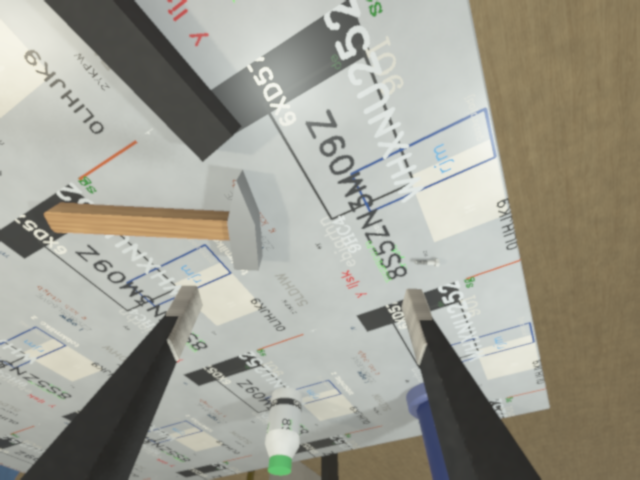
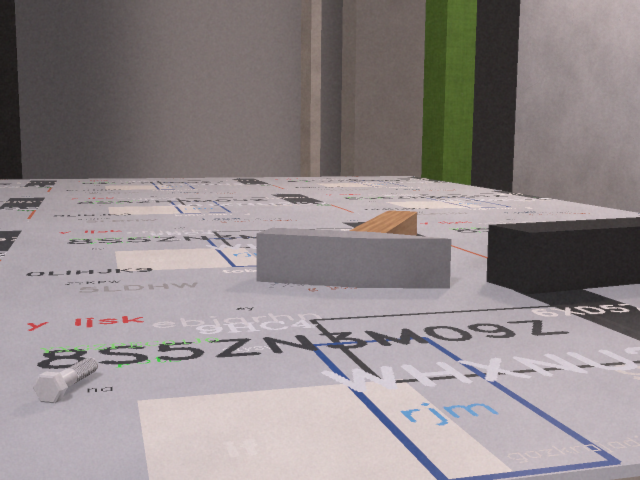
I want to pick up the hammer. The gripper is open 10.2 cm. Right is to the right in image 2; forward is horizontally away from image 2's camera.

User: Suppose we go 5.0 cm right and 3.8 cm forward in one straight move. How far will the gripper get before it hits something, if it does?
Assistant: All the way
